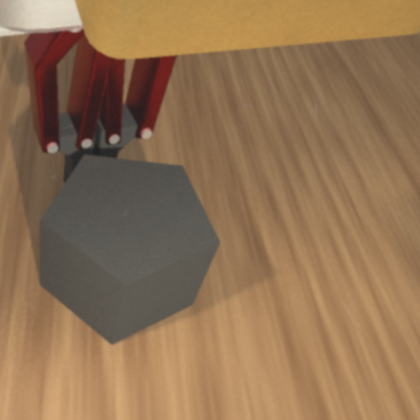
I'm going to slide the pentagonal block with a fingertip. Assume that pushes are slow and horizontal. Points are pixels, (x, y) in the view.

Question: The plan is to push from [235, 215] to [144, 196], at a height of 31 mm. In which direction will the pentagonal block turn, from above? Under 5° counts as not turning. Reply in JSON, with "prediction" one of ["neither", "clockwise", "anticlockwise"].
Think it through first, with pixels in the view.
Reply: In the view, it goes mostly left.
The center of mass is at [122, 244]. Projected to the push's height, it's at [125, 231].
The push's line passes above the center of mass.
Pushing left, above the center of mass, turns it counterclockwise.
Answer: {"prediction": "anticlockwise"}
